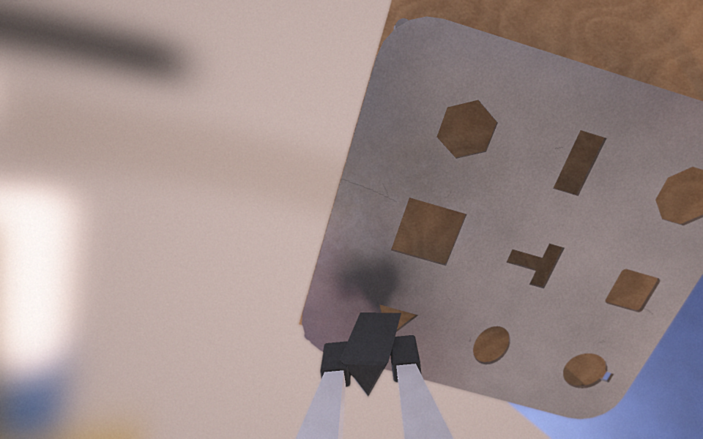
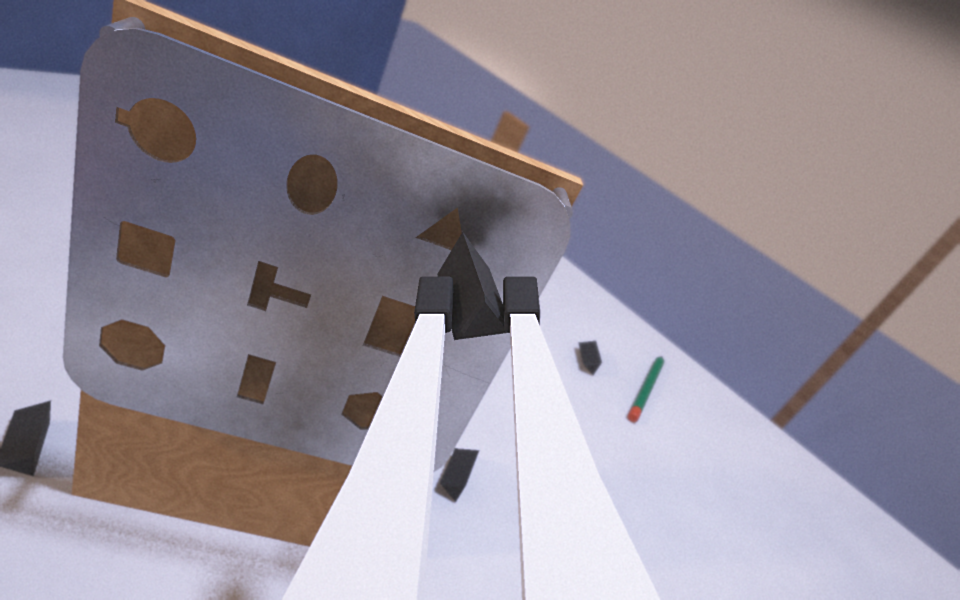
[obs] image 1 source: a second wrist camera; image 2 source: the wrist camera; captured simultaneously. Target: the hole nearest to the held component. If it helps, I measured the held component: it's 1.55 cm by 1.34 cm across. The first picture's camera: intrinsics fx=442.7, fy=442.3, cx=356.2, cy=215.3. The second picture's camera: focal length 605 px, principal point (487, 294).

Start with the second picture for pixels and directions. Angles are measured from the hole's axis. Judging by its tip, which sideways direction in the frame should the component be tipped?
Right

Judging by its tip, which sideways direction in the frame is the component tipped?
Left

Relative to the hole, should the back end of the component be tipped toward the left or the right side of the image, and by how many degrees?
Toward the left side, 11 degrees

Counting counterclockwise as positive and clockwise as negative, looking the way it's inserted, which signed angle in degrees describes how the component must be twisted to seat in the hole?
-23°

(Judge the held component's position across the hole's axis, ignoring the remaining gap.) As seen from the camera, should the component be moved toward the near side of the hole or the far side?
near

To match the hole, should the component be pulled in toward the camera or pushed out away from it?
Pulled in

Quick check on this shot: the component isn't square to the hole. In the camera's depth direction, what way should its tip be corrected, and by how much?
Away from the camera, 3°

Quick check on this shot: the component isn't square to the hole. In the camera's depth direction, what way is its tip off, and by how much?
Toward the camera, 3°

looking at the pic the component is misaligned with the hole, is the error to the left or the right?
to the right

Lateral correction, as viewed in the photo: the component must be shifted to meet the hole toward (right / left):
Left
